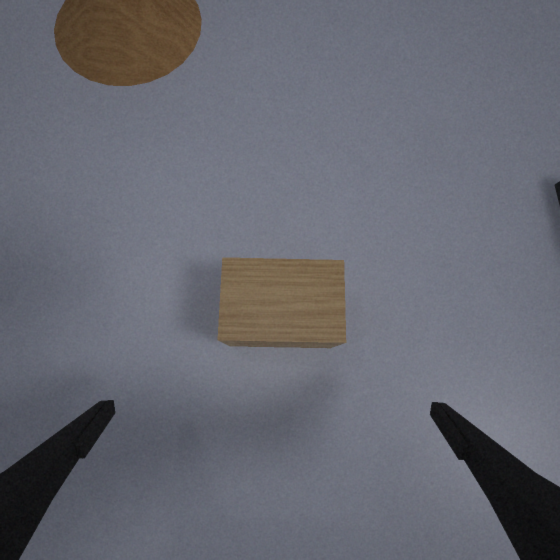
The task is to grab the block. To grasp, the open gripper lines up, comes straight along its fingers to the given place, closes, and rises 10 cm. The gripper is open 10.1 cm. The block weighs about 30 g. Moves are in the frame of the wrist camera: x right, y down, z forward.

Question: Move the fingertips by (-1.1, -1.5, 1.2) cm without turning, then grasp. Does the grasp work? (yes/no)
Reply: no
